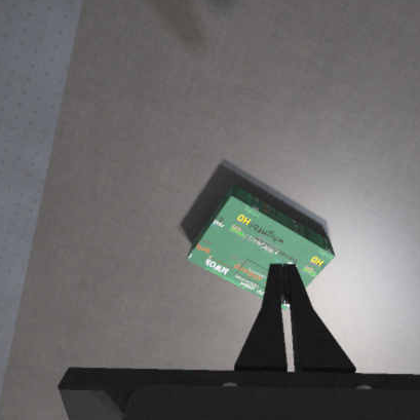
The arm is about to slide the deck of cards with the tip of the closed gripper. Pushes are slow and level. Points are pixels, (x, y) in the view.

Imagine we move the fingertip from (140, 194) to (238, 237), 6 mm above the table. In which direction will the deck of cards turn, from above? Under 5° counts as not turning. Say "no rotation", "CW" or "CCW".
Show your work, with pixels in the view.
In the view, it goes mostly right.
The center of mass is at (260, 250).
The push's line passes through the center of mass.
Pushing right, through the center of mass, slides it with almost no turn.
Answer: no rotation
